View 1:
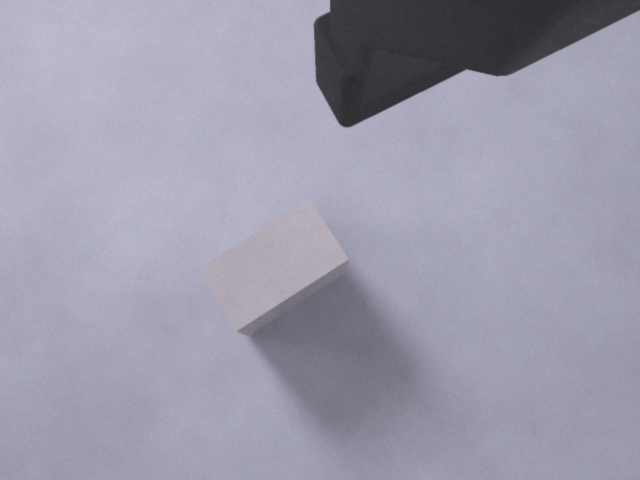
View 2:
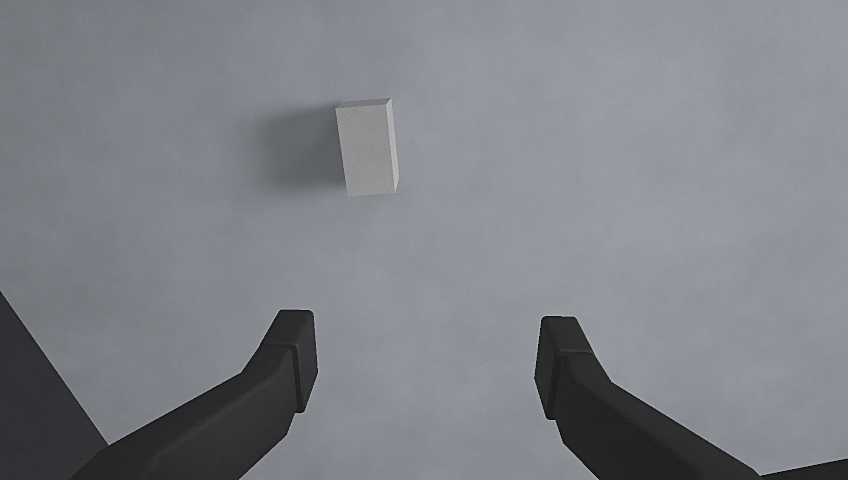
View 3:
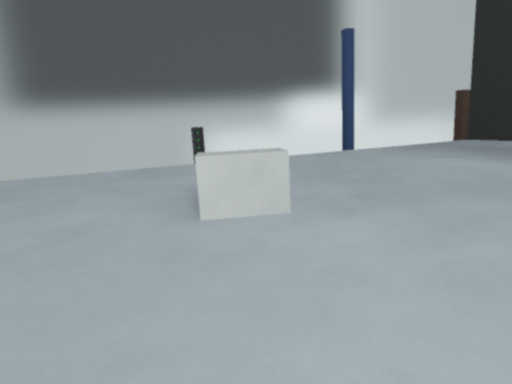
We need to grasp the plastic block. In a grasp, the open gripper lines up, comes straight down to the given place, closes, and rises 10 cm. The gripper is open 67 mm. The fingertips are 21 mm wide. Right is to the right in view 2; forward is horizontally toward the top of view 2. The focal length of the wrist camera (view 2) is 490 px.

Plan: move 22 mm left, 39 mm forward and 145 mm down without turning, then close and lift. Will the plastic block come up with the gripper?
Yes.
